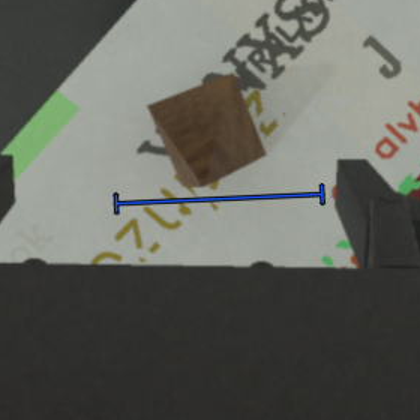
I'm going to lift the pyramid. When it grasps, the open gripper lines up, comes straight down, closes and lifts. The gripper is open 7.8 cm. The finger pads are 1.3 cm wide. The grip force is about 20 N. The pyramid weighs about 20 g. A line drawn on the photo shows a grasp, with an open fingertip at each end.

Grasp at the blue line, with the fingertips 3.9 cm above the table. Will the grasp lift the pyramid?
No
